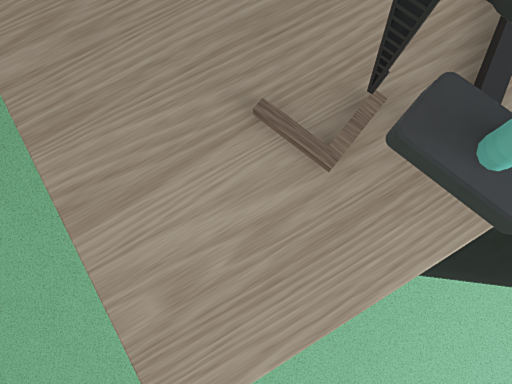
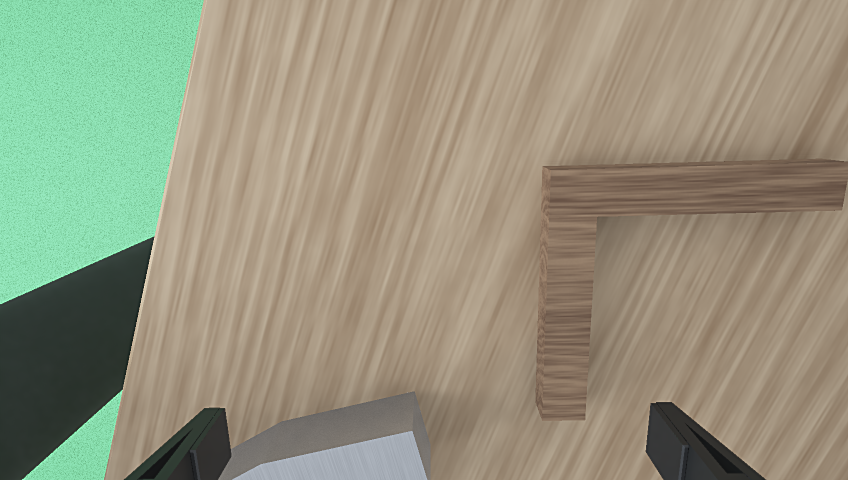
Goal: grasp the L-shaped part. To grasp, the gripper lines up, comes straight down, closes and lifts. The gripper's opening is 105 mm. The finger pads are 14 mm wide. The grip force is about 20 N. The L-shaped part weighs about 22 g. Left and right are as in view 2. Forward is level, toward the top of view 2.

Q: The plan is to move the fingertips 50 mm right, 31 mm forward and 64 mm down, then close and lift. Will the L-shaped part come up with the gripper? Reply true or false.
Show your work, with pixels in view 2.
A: Open fingertips: [426, 248] and [721, 243]
Their height above the table: 5 mm
Way in: clear.
The fingers overlap it by 8 mm from their tips.
Width at the pads: 15 mm
Once gripped, the pads press on it head-on.
Weight: about 22 g
Center of mass: [630, 247], 22 mm horizontally from the middle of where it's gripped
The pads can hold that.
Answer: true
